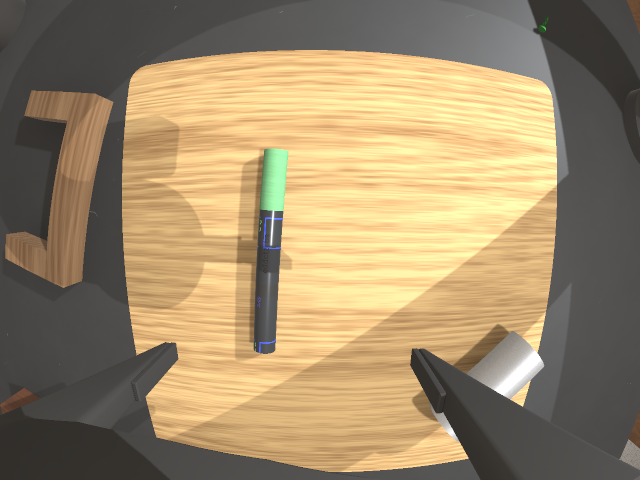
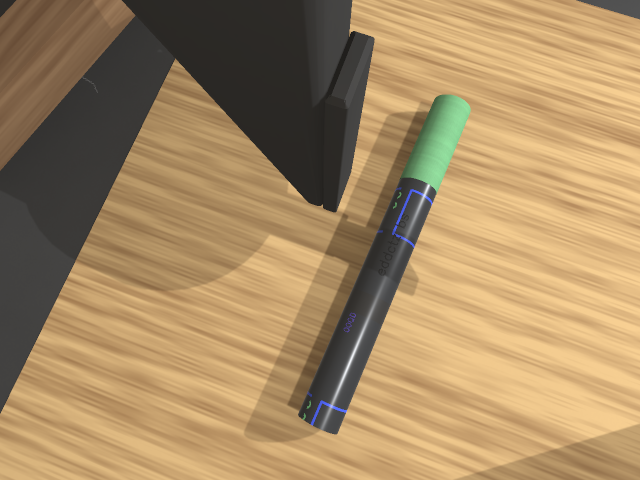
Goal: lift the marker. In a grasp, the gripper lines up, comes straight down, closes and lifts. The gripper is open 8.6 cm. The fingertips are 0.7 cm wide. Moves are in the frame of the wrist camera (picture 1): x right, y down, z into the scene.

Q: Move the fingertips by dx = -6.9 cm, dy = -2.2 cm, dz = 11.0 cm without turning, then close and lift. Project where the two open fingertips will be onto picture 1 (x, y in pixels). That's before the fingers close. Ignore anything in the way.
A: [154, 266] and [266, 269]

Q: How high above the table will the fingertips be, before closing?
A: 0.8 cm

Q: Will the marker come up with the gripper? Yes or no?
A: No

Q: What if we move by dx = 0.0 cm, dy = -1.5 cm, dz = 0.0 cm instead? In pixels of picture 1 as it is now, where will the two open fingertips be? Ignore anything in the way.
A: [174, 312] and [412, 316]

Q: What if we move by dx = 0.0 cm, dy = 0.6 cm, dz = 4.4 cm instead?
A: [213, 334] and [386, 338]

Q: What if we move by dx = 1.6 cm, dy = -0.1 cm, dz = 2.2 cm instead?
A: [231, 333] and [431, 333]

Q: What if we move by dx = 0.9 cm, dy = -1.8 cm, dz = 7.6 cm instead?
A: [244, 280] and [392, 281]

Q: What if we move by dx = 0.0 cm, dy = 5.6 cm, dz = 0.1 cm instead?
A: [196, 465] and [397, 472]

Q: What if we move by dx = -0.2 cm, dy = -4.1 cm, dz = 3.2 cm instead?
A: [198, 241] and [388, 243]

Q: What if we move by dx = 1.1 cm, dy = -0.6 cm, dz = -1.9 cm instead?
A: [182, 354] and [459, 356]
